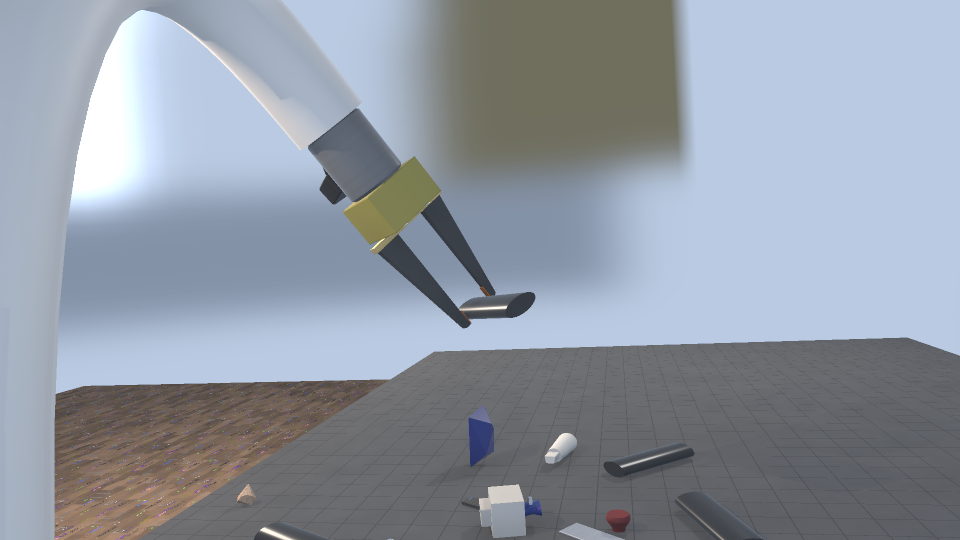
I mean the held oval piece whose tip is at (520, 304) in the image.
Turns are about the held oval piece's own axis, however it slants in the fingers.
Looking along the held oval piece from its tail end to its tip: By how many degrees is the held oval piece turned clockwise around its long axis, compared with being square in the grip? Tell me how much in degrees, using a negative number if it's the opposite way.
-11

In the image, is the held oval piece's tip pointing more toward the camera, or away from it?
Toward
